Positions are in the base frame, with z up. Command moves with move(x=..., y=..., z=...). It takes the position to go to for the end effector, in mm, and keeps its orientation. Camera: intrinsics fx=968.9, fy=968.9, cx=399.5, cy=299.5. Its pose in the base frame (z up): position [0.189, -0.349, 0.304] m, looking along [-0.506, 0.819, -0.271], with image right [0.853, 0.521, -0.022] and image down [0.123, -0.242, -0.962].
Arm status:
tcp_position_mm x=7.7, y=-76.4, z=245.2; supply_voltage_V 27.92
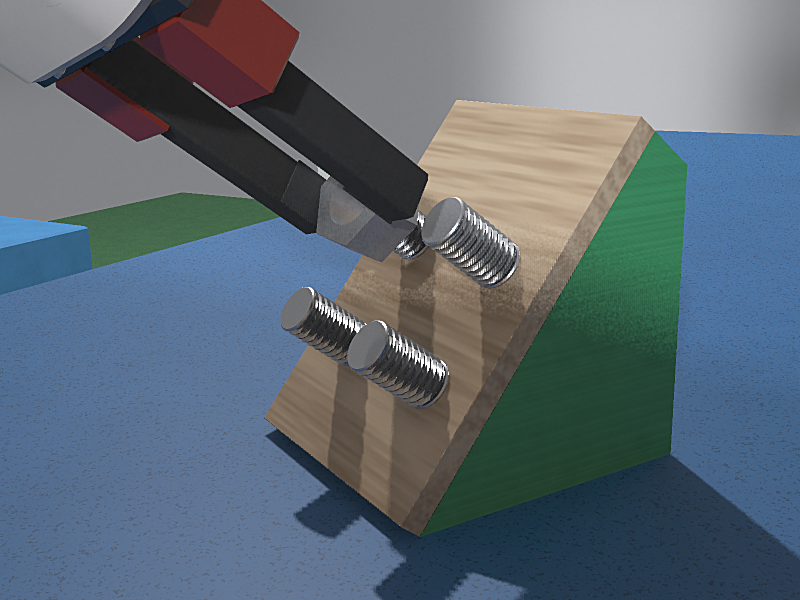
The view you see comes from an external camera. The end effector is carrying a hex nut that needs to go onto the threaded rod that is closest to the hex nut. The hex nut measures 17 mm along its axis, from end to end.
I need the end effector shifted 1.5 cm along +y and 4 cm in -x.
move(x=-32.3, y=-61.4, z=245.2)
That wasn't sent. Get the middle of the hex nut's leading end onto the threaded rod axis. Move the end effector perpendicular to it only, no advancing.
move(x=22.6, y=-78.9, z=251.0)
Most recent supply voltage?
27.92 V
